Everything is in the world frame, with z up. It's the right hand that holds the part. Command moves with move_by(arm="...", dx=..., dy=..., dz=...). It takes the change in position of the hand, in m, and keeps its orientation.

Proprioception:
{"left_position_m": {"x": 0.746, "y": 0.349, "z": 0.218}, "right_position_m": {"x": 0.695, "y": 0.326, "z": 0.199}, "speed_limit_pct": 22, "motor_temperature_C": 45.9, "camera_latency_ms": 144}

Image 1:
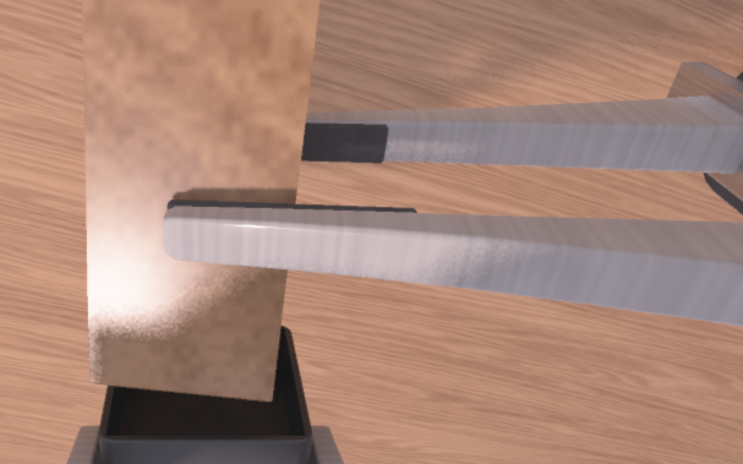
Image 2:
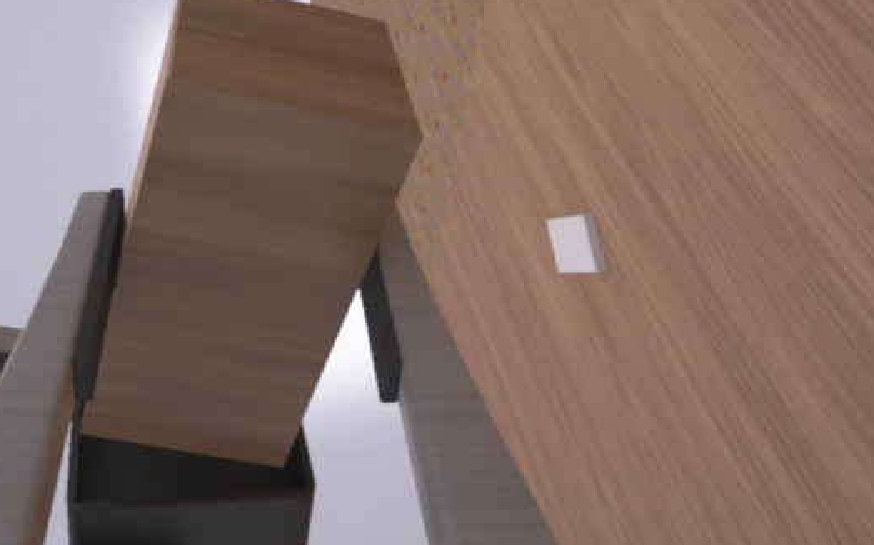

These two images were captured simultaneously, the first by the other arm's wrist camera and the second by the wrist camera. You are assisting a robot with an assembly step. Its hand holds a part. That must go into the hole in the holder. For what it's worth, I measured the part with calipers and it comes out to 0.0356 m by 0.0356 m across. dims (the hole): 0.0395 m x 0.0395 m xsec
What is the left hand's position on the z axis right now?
0.218 m
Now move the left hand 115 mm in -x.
move_by(arm="left", dx=-0.115, dy=0.000, dz=0.000)
